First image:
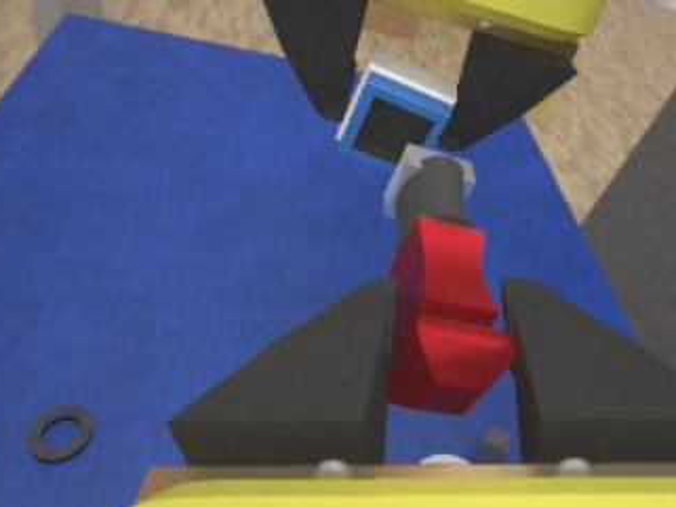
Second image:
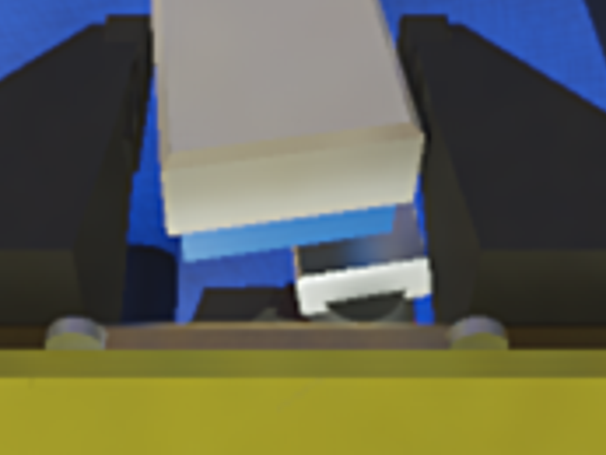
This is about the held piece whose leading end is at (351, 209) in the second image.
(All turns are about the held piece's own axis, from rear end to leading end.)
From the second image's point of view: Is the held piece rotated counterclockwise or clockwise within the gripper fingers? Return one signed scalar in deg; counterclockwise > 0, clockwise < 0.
24

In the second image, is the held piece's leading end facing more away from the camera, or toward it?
Toward

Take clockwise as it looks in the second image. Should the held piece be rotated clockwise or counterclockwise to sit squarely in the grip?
Clockwise
